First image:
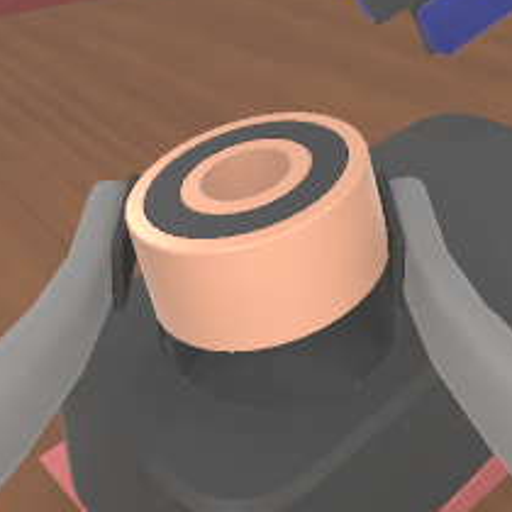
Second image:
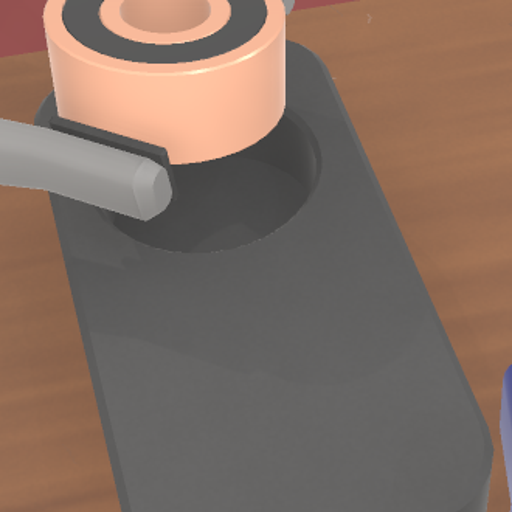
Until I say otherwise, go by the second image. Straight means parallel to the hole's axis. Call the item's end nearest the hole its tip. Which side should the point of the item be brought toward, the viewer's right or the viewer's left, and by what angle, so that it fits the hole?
The viewer's right, 5.3°

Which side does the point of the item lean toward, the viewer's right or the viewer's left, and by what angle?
The viewer's left, 5.3°

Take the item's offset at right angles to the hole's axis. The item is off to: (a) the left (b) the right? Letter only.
a

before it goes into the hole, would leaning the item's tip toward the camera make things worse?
yes

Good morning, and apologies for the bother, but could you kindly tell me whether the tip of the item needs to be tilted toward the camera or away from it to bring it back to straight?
Away

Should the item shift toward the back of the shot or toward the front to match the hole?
Toward the front
